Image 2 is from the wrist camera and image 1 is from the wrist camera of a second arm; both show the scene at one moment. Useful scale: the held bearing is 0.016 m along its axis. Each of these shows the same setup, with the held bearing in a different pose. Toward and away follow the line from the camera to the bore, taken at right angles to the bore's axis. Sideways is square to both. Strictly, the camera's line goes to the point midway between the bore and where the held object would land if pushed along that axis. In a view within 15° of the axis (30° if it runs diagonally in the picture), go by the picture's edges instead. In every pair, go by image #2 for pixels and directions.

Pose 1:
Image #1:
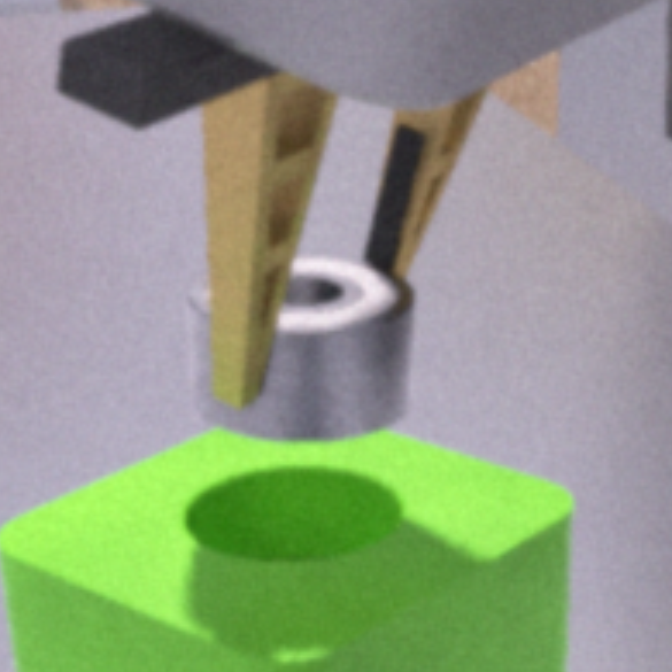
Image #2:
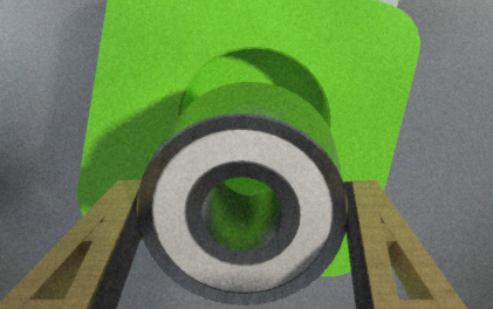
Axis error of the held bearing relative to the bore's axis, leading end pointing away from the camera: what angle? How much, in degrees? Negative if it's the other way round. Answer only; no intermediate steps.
-3
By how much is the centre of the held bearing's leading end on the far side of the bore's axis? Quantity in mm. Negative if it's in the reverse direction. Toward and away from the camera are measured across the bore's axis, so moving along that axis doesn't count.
+1.8
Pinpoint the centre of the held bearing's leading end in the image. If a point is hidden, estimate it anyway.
[251, 165]

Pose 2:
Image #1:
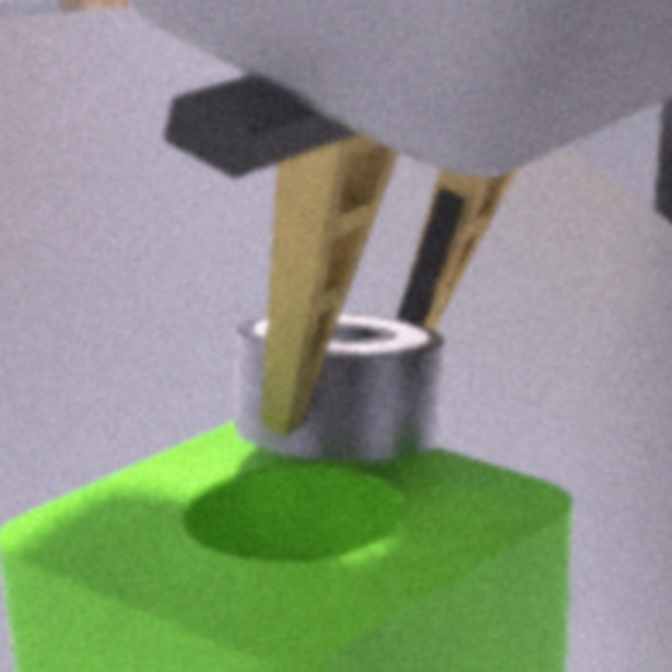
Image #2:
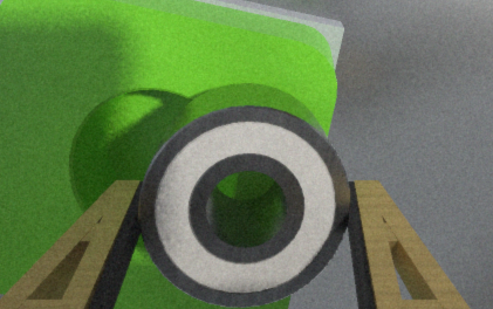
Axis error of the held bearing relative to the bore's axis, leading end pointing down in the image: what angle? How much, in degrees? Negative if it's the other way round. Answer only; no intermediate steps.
0
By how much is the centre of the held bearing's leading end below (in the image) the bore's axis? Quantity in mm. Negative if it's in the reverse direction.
-3.1
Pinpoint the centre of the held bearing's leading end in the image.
[245, 168]

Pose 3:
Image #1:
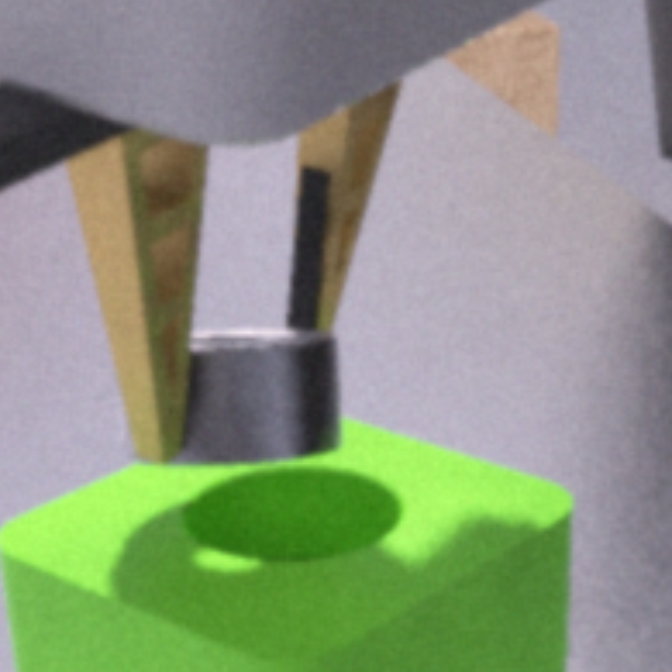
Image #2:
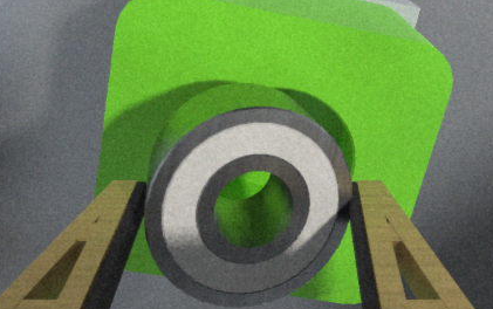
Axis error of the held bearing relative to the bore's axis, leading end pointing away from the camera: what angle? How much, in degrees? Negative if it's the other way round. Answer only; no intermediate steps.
+9
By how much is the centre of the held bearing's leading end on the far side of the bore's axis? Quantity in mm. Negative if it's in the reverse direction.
-5.1
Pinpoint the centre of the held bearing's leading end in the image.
[239, 168]

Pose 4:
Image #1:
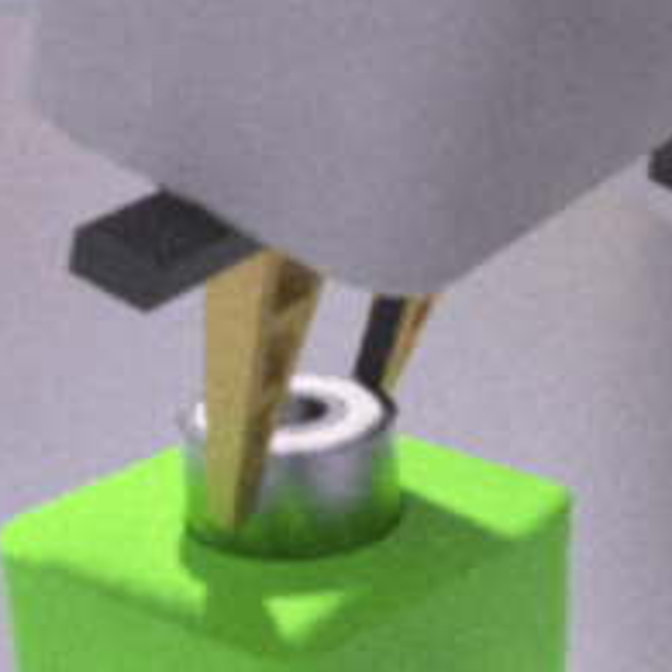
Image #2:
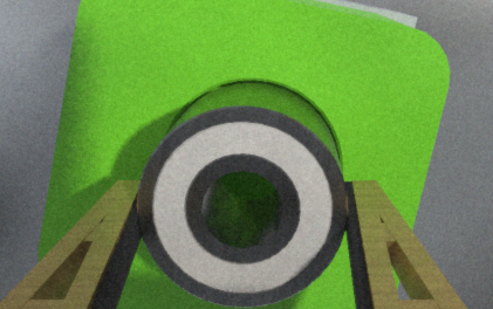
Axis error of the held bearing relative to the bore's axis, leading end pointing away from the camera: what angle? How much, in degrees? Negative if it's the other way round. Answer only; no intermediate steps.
0
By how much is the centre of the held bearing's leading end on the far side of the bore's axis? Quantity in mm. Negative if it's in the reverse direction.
0.0
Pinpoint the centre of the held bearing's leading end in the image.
[251, 168]

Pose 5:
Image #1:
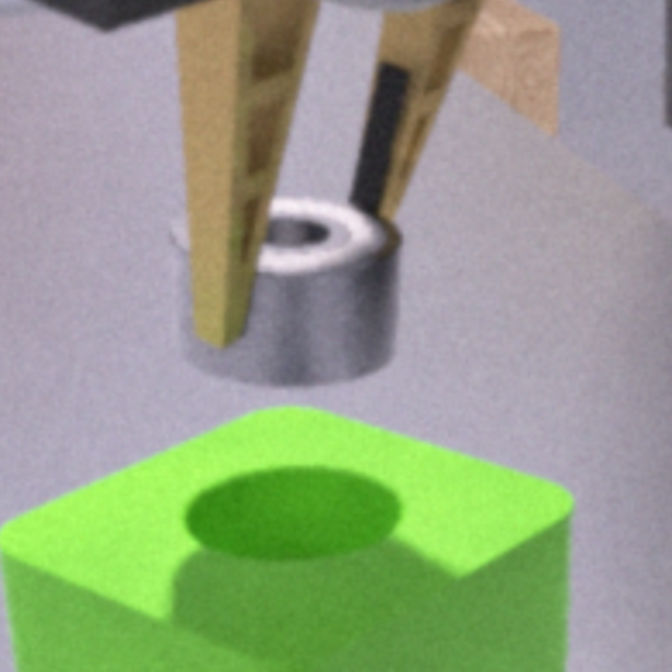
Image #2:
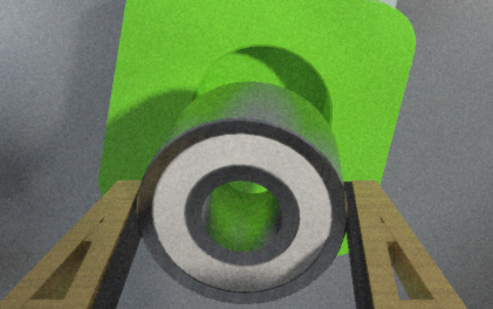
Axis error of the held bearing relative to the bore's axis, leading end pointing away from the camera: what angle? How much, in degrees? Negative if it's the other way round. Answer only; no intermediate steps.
-4
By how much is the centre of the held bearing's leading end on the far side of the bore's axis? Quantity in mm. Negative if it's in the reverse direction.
+0.3
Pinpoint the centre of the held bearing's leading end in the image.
[251, 163]

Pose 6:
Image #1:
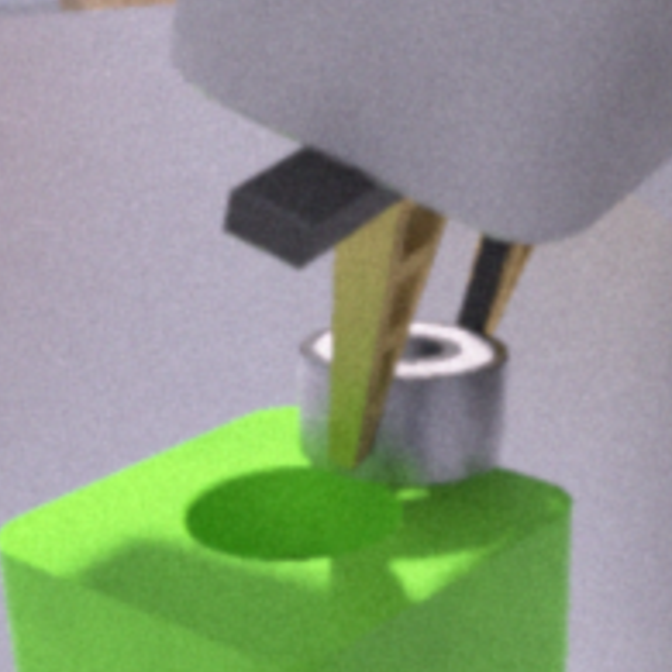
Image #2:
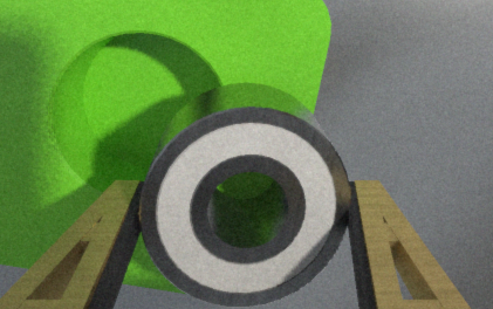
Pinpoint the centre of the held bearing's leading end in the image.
[244, 167]
